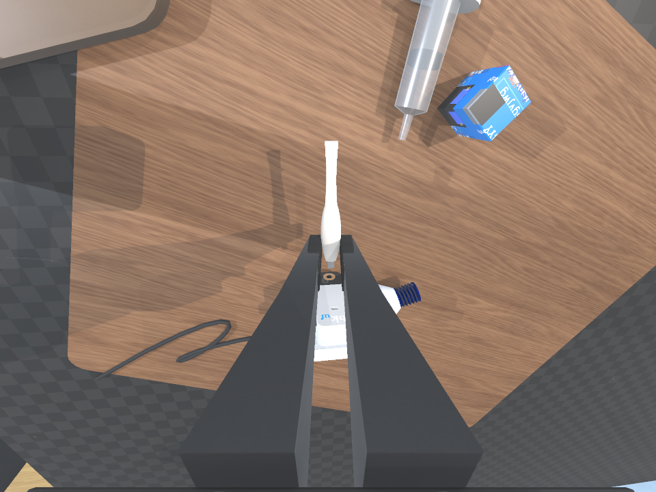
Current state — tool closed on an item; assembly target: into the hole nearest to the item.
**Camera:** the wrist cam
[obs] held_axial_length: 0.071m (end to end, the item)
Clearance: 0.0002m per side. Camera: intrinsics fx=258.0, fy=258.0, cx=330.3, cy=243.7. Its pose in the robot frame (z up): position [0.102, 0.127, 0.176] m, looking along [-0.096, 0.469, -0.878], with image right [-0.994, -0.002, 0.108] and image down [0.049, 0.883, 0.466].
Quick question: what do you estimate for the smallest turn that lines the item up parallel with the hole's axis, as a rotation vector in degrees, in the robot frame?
[2, 0, 0]

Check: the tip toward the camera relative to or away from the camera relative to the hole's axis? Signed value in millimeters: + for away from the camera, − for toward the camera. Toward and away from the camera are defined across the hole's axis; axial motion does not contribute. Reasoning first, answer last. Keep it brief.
Tip at [330, 267], hole at [334, 308]
Gap along the axis ≈ 30.0 mm
Pushed straight in, it lands at [330, 306]
Its miss has a component of 2.3 px away from the camera
Scale that way ≈ 1.05 px/mm
Offset = 2.3 / 1.05 = 2.2 mm
Answer: 2.2

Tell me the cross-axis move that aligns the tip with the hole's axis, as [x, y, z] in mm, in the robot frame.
[-2.4, 0.0, 2.5]

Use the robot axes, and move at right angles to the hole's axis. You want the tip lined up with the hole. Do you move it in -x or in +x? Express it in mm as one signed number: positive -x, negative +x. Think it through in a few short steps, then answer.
Move right ≈ 2.7 mm, along [-0.99, 0.00, 0.12]
Move away from the camera ≈ -2.2 mm, along [-0.12, 0.00, -0.99]
x: 2.7 × -0.99 + -2.2 × -0.12 = -2.4 mm
Answer: 2.4

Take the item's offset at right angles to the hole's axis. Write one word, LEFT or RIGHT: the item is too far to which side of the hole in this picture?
LEFT

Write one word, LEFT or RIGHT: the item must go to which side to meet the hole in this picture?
RIGHT

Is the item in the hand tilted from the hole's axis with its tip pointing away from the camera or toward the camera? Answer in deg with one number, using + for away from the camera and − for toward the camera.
2

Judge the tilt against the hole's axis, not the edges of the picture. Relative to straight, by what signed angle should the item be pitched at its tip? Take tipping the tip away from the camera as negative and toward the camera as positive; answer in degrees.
+2°
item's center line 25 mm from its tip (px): [330, 229]
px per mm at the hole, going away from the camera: 1.1
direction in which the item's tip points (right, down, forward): [0.00, 0.87, 0.50]
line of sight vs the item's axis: 55°
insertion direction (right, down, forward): [0.00, 0.88, 0.47]
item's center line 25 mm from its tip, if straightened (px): [330, 229]
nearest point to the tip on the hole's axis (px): [335, 269]
